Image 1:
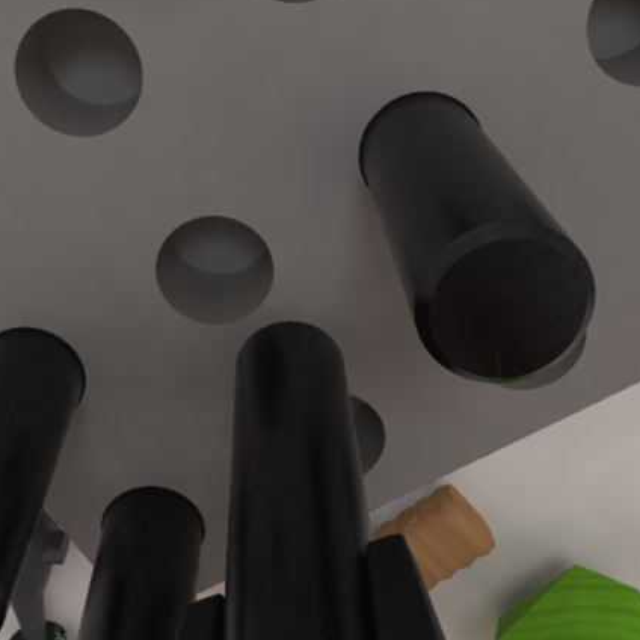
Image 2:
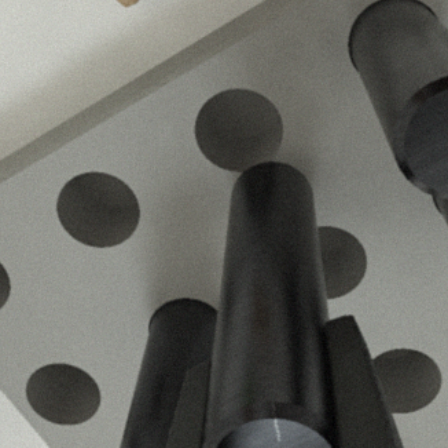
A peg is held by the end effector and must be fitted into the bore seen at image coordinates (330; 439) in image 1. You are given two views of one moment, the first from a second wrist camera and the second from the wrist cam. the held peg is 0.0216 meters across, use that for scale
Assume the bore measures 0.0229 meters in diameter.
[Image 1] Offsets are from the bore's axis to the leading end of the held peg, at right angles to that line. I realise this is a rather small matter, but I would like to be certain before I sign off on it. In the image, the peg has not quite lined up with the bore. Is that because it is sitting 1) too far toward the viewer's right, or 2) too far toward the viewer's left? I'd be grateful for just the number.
2

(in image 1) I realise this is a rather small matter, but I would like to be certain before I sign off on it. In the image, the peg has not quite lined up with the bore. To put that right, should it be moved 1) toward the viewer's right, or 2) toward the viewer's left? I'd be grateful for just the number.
1

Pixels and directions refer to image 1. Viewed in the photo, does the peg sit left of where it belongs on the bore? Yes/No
Yes

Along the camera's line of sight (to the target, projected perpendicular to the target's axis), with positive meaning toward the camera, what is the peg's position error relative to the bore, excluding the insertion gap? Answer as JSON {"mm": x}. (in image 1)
{"mm": 18.7}

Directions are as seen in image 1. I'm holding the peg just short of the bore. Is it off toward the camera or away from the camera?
It's off toward the camera.
